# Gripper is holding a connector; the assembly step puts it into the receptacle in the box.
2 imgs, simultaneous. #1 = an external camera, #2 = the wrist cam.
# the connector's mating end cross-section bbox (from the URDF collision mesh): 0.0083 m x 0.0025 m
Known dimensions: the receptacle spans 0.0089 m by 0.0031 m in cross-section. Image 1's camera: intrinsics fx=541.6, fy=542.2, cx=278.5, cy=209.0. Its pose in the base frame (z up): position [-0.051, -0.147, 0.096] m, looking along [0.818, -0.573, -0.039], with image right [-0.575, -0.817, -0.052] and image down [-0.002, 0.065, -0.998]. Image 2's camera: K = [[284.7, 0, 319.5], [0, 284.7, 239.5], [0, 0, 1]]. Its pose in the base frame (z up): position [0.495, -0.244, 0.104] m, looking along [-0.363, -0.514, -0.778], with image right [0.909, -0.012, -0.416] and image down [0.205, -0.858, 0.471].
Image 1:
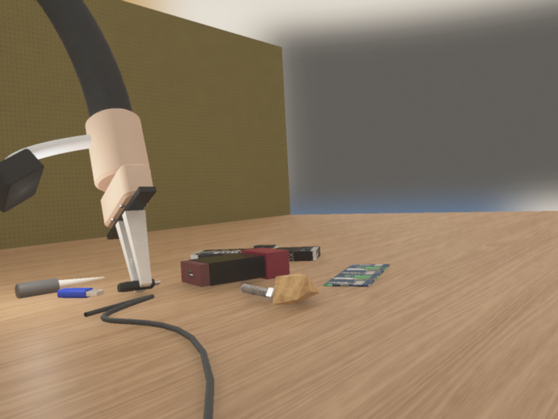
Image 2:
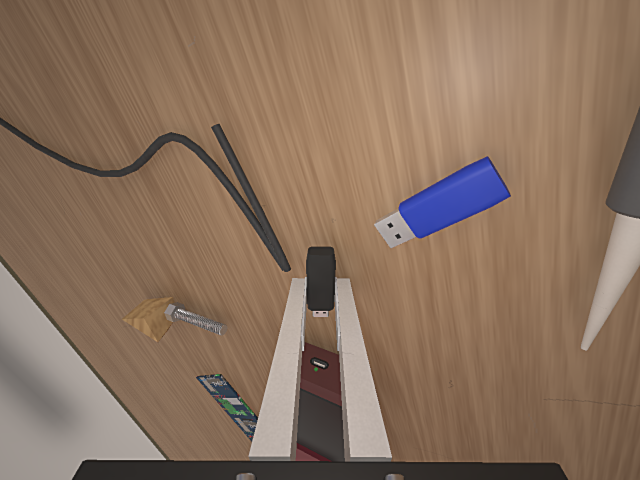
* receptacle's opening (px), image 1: (190, 275)
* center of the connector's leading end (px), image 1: (159, 282)
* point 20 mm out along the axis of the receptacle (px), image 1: (172, 277)
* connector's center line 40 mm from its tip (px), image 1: (119, 287)
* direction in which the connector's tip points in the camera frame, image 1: [0.83, -0.04, 0.55]
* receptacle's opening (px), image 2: (319, 363)
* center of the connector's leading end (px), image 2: (320, 315)
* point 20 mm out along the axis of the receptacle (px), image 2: (318, 338)
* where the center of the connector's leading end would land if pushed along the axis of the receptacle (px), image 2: (321, 358)
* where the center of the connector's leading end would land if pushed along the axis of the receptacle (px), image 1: (191, 278)

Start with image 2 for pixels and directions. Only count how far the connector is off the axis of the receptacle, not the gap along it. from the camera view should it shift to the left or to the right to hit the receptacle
to the left

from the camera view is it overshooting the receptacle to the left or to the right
to the right

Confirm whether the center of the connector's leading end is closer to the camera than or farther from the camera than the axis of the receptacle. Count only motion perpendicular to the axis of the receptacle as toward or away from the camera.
farther

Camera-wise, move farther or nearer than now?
Nearer

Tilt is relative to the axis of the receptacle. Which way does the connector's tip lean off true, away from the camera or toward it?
Away

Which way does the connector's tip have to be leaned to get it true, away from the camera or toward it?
Toward

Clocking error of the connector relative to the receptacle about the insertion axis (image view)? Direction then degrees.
CCW 24 deg

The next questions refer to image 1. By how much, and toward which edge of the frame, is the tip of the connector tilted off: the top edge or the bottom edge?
2° toward the bottom edge

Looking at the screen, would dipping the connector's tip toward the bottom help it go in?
No
